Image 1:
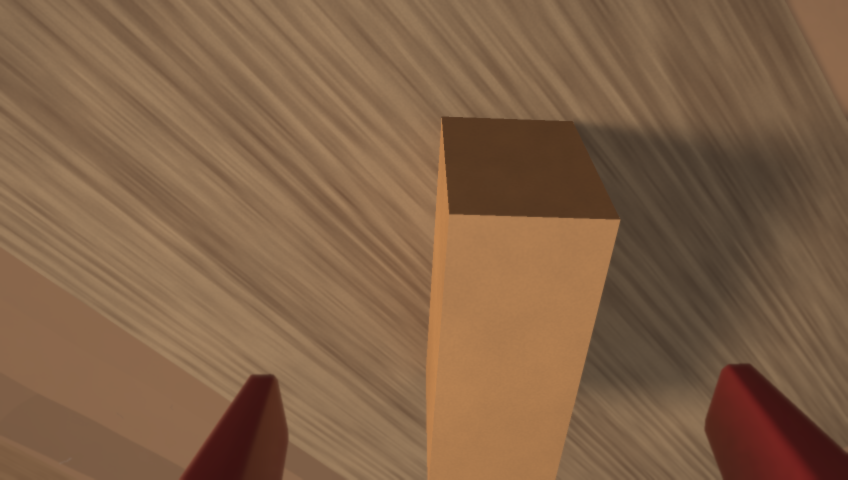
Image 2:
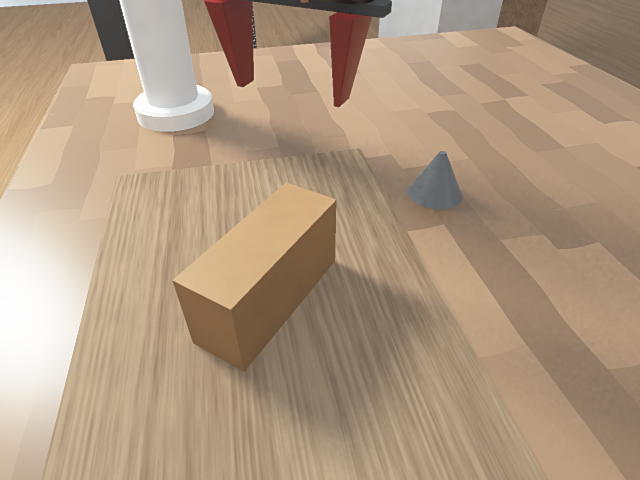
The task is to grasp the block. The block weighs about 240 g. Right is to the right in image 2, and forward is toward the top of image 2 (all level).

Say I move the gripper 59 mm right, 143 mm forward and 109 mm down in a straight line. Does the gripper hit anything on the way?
No.
